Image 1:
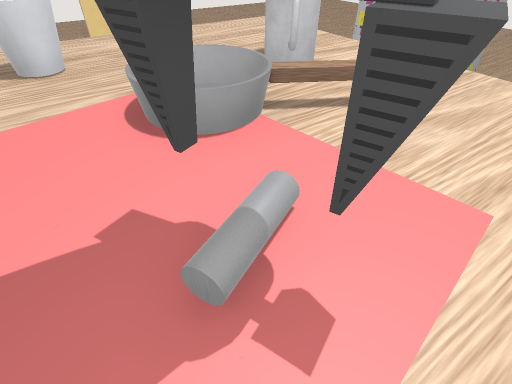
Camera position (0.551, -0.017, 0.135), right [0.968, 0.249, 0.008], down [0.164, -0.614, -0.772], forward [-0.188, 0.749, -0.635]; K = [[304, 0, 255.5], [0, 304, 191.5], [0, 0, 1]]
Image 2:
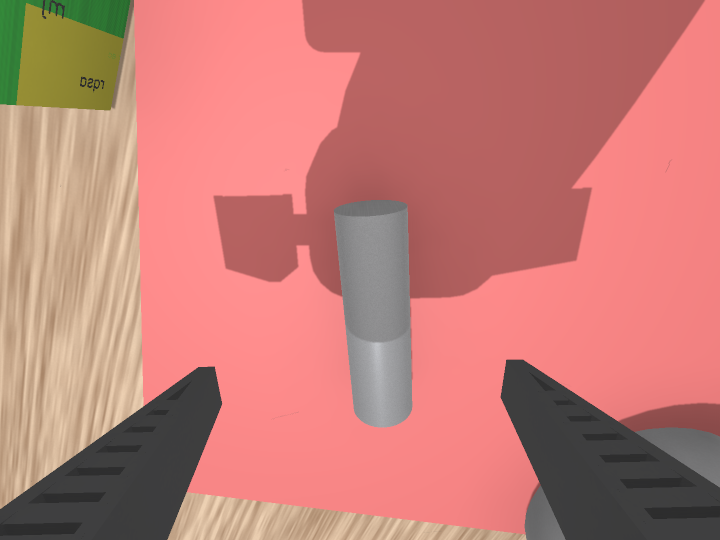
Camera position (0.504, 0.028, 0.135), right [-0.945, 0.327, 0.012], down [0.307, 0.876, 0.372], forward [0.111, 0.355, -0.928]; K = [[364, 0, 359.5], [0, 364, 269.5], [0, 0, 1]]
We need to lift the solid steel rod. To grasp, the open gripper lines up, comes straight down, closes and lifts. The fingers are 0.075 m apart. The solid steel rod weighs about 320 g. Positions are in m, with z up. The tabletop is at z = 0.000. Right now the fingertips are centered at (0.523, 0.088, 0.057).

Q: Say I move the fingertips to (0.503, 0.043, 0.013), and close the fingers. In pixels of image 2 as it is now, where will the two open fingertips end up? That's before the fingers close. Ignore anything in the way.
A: (258, 175) and (489, 170)

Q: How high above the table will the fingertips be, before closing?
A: 0.013 m

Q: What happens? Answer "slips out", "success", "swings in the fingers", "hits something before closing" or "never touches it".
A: never touches it
